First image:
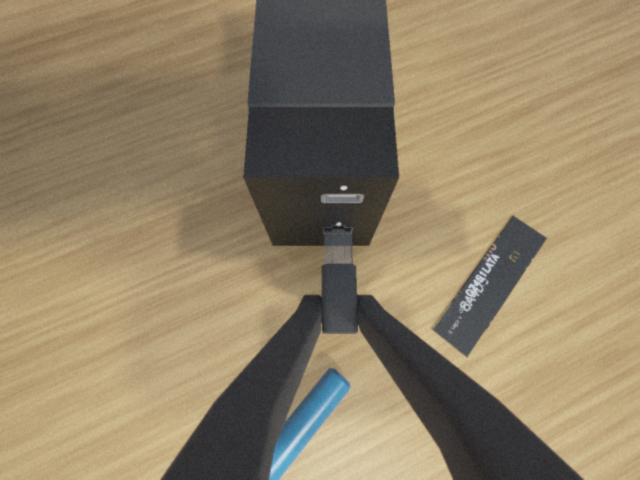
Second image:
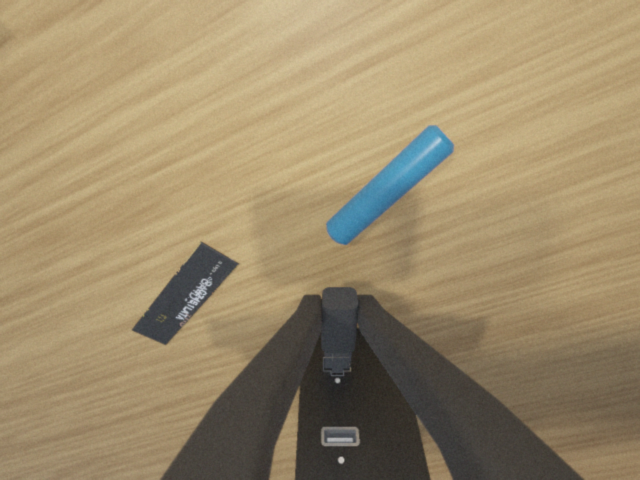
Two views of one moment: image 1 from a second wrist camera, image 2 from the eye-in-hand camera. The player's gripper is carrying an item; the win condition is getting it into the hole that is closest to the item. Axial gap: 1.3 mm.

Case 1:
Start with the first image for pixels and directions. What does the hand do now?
It's lined up and straight, so push it straight in.
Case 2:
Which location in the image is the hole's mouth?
x=337, y=230
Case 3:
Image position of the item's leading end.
x=337, y=233
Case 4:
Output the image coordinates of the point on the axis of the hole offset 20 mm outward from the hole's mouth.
x=338, y=275
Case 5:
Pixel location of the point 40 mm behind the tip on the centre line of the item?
x=339, y=328
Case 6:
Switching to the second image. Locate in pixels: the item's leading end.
x=336, y=362
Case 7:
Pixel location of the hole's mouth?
x=336, y=364
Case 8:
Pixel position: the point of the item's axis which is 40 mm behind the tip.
x=339, y=300
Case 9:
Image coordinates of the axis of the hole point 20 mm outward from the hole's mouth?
x=338, y=335
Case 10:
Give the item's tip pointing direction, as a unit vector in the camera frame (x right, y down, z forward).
[0.00, 0.81, 0.59]
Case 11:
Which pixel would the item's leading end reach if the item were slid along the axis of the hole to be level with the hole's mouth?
x=336, y=364
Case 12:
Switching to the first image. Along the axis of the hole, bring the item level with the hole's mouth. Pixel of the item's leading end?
x=337, y=230
